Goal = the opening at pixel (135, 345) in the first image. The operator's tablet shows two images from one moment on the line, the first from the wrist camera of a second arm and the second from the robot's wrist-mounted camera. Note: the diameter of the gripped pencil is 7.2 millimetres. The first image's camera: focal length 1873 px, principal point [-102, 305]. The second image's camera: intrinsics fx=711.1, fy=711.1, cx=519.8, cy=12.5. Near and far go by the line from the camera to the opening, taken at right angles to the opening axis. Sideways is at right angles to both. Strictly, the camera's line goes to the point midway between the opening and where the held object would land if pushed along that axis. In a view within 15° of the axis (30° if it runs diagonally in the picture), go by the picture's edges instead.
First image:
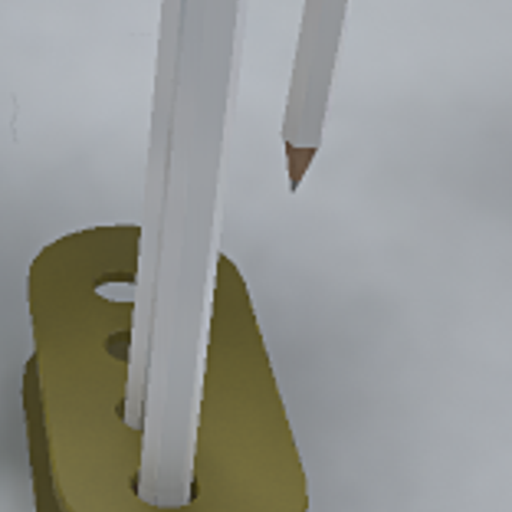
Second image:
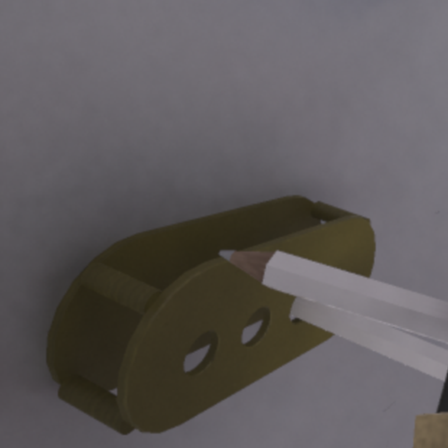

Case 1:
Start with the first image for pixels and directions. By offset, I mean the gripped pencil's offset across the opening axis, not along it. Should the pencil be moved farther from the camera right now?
No
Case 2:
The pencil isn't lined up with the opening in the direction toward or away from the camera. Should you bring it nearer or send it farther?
Nearer
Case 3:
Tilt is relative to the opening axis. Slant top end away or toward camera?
away
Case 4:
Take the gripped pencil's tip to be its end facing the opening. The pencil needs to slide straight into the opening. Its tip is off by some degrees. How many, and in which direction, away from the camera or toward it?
10 degrees, away from the camera.
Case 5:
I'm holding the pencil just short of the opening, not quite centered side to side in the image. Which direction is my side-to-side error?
Rightward.
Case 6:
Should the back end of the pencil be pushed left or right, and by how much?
Left, 2°
